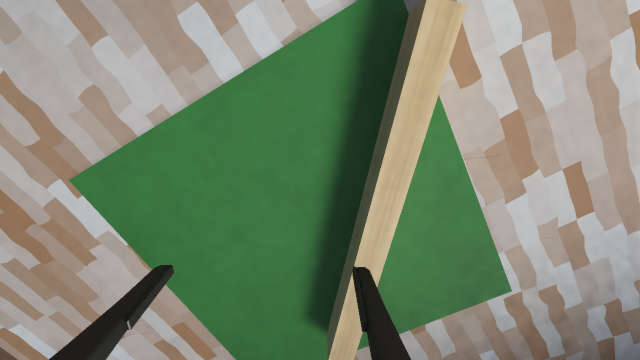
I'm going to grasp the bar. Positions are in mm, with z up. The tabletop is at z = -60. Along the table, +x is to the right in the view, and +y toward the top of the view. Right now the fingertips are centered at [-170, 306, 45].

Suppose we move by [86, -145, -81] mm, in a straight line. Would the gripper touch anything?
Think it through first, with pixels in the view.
Path of the gripper's tip: [263, 269] to [393, 344]
Height above the table: 105 mm to 24 mm
After 177 mm, a finger hits the bar at [346, 343].
Answer: Yes.
